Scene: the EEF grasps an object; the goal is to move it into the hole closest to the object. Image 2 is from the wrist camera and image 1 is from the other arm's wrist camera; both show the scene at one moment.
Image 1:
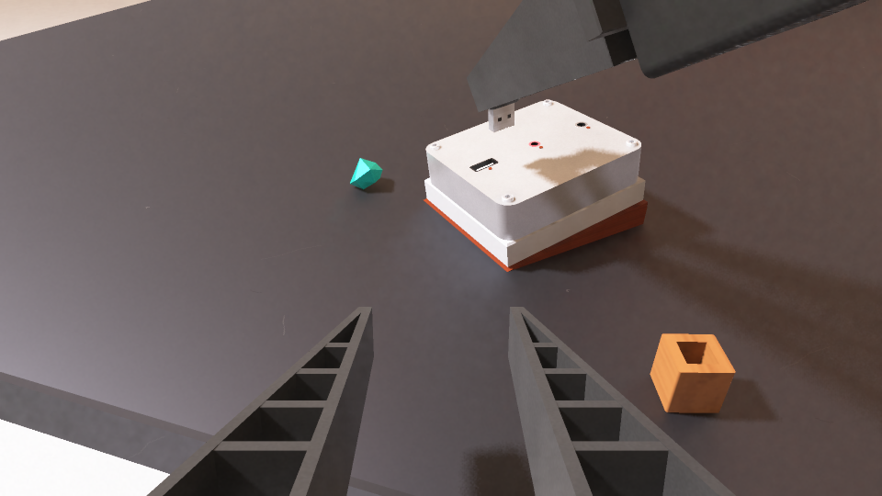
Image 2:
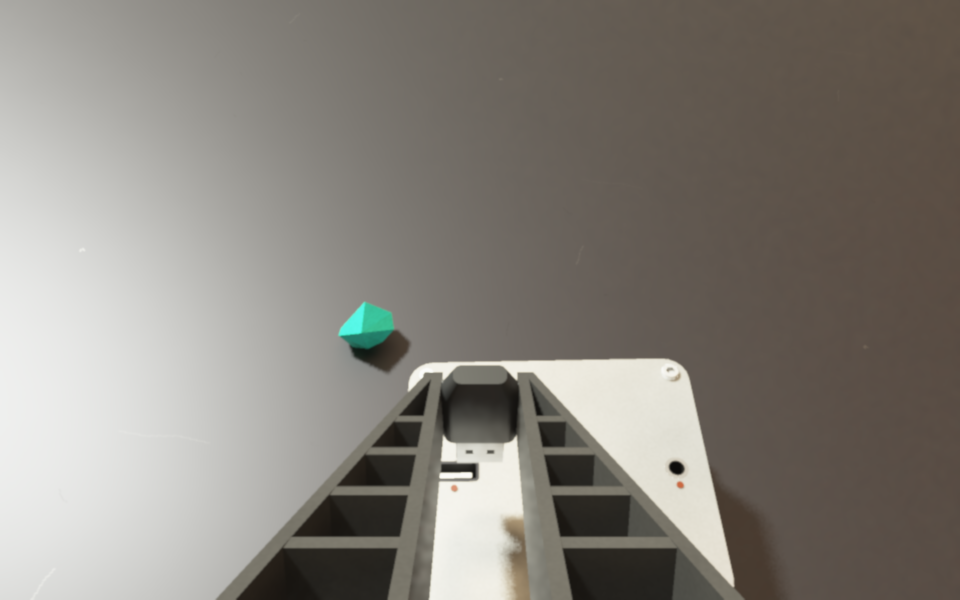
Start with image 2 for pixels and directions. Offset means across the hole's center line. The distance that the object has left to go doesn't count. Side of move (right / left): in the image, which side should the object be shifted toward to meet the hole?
Left
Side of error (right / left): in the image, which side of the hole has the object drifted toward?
Right
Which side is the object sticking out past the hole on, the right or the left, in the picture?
right
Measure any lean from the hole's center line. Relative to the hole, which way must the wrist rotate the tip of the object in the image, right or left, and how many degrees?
Right, 2 degrees
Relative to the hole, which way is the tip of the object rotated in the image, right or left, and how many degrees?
Left, 2 degrees
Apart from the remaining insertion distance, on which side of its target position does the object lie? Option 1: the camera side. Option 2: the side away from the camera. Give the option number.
1
